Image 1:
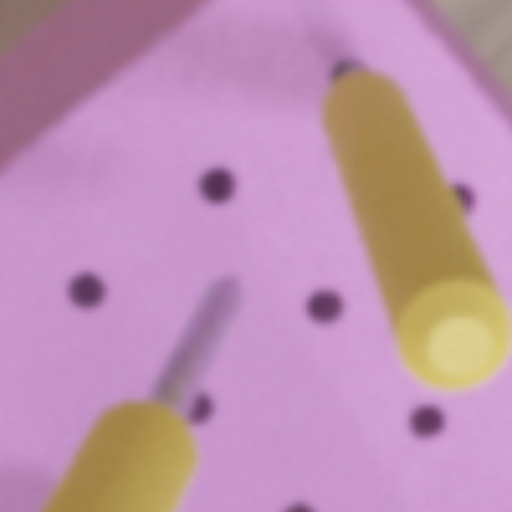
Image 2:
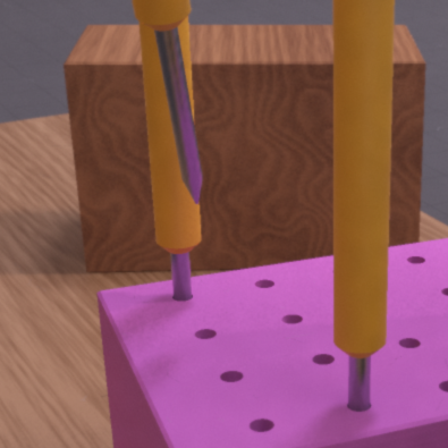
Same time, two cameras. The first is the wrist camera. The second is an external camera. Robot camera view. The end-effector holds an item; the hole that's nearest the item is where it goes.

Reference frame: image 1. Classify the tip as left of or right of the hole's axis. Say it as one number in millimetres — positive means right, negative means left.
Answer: 0.0

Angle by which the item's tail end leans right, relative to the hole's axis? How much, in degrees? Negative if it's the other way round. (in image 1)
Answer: -14.6

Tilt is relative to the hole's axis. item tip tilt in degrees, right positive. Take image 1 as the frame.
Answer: 14.6

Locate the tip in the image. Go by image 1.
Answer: (234, 276)

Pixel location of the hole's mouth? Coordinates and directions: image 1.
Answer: (217, 186)

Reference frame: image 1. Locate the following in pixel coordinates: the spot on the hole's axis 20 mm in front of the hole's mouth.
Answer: (230, 255)

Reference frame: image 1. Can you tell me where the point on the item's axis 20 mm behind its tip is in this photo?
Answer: (187, 366)

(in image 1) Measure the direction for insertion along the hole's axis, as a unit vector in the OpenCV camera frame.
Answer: [0.00, -0.22, 0.98]

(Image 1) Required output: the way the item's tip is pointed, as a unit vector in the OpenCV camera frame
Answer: [0.26, -0.23, 0.94]

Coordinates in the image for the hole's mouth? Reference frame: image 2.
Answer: (205, 334)

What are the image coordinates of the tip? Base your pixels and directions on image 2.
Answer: (196, 203)

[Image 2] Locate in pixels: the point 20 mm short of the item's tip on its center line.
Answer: (179, 103)

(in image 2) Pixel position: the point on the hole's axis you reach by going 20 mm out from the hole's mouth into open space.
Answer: (199, 234)

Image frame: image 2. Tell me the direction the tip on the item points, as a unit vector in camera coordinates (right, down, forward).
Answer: [0.03, 0.75, 0.66]

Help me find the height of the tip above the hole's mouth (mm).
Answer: 26.0

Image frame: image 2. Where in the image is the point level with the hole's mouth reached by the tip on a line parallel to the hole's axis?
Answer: (204, 333)

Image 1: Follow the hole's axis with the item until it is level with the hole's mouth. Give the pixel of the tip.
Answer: (217, 184)

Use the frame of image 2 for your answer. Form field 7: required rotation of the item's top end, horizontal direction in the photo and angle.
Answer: Right, 5.4°

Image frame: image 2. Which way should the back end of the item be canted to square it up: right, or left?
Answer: It should be canted right.
